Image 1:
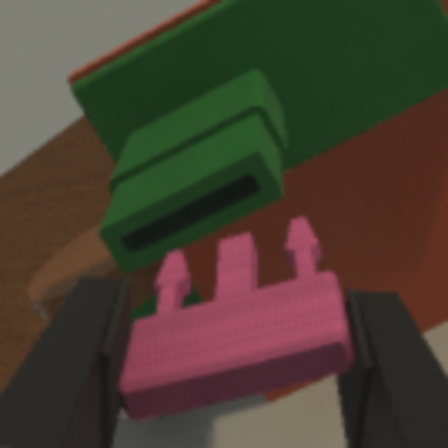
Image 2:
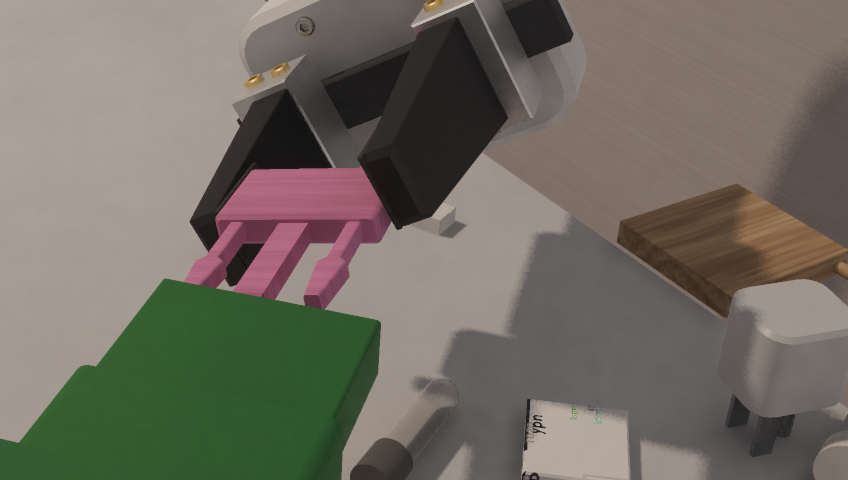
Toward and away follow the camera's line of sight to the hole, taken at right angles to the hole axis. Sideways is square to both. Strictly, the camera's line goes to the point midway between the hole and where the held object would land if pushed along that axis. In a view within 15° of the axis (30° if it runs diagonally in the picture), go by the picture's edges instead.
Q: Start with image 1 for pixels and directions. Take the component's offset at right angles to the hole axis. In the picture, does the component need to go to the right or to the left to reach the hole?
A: It needs to go to the left.
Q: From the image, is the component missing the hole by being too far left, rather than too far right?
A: No
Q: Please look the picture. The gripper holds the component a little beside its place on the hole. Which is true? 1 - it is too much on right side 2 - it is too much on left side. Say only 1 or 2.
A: 1
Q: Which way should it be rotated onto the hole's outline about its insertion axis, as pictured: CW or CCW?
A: CCW
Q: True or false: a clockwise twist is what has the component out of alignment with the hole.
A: True
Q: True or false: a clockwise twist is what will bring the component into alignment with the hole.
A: False
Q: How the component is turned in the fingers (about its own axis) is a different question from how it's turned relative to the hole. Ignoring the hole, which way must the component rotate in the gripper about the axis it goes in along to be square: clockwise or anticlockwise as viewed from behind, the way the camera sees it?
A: clockwise
